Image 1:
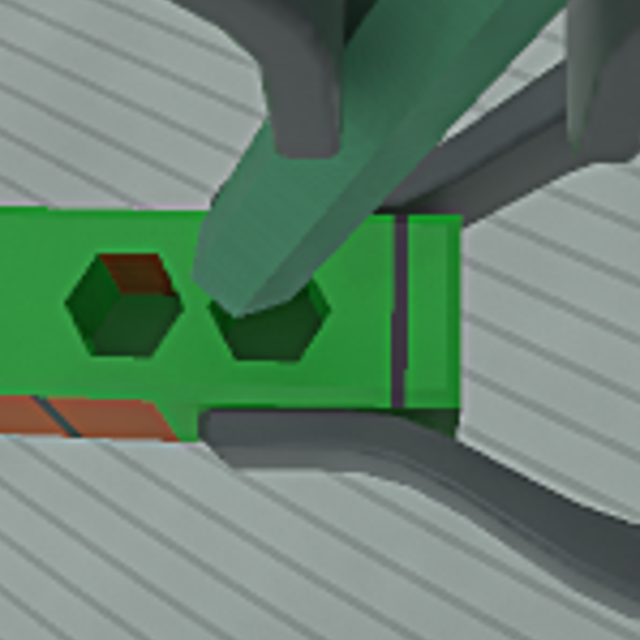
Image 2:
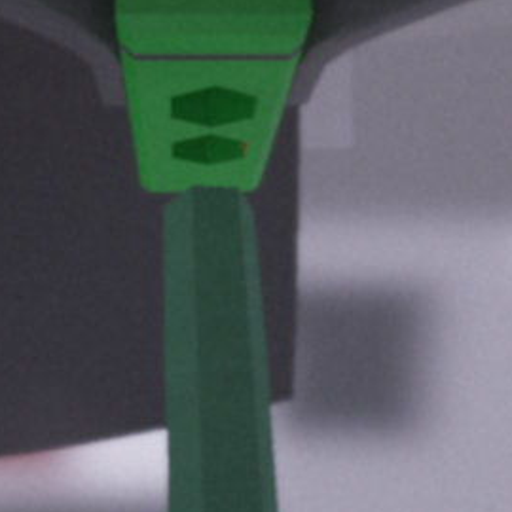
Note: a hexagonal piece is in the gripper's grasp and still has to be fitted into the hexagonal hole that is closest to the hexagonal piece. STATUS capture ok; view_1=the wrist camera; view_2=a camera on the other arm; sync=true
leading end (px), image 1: x=244, y=262
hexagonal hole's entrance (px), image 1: x=269, y=308
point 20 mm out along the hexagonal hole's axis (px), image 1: x=254, y=257
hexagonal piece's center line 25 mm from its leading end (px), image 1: x=297, y=192
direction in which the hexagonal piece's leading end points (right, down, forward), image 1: [-0.29, 0.37, 0.88]
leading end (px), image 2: x=208, y=208
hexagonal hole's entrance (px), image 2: x=213, y=107
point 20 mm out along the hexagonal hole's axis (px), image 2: x=215, y=235
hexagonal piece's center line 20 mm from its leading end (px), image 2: x=215, y=334
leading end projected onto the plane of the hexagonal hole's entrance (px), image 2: x=207, y=112
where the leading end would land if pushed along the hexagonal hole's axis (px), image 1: x=256, y=301
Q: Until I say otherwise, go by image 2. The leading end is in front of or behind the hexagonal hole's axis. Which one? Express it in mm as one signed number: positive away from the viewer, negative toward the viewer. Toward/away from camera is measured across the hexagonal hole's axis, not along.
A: 2
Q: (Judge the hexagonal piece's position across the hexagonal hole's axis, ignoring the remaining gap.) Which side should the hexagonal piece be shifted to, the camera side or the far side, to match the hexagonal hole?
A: The camera side, 2 mm.
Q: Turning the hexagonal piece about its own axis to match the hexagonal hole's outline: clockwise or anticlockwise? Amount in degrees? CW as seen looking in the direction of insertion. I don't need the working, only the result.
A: 23 degrees clockwise
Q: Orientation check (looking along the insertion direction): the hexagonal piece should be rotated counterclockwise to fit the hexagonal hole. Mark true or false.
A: False
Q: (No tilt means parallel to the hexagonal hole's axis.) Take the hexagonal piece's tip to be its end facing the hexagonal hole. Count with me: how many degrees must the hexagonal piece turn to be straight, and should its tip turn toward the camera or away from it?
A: 17 degrees, toward the camera.
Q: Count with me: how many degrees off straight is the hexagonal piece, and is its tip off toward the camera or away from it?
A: 17 degrees, away from the camera.
